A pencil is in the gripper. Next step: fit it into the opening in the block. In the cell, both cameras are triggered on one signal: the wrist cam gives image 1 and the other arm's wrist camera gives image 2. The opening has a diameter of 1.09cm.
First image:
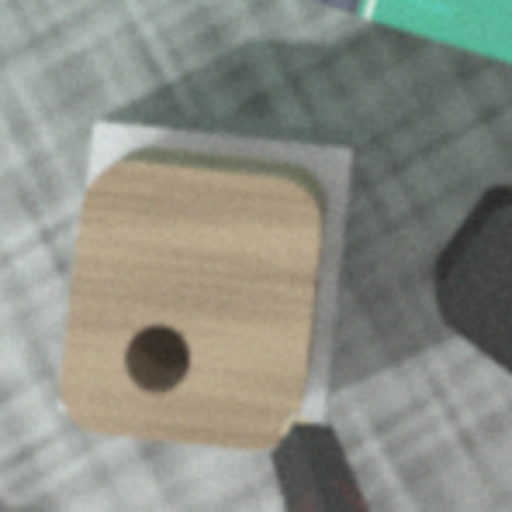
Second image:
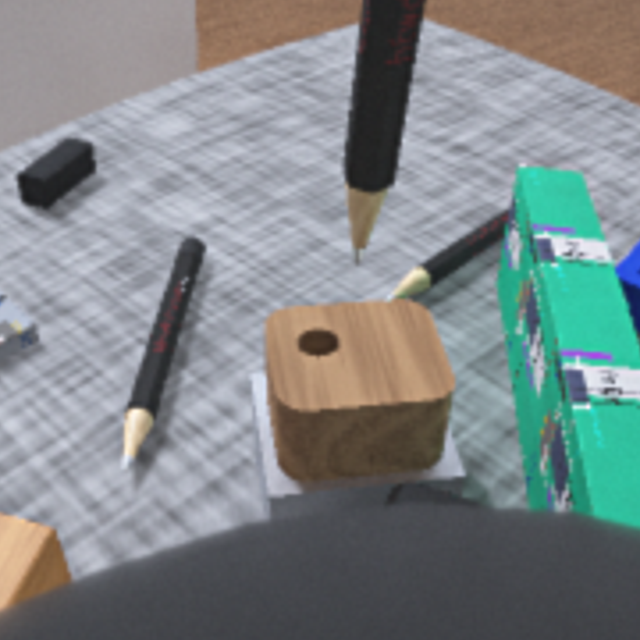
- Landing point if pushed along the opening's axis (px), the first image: (308, 353)
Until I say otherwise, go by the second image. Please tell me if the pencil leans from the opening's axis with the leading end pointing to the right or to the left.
Left
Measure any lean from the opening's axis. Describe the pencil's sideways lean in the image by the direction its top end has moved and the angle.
Right, 3°
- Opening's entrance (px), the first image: (157, 359)
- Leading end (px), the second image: (356, 264)
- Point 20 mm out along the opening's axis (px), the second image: (319, 277)
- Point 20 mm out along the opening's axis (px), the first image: (140, 388)
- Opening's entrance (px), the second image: (318, 342)
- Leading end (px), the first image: (293, 416)
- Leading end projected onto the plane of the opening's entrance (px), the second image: (348, 407)
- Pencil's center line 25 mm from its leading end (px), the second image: (369, 166)
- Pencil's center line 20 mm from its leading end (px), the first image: (307, 454)
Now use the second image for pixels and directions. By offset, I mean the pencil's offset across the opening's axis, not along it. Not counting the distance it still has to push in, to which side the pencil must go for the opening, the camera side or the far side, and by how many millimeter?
To the far side, 23 mm.
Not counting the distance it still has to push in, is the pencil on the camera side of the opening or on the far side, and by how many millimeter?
On the camera side, 23 mm.
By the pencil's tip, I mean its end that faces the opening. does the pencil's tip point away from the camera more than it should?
yes
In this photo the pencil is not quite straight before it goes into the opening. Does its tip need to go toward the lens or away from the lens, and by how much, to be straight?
Toward the lens, 8°
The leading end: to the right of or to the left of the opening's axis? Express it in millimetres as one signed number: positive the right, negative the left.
8
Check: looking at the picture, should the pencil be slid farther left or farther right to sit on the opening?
Farther left
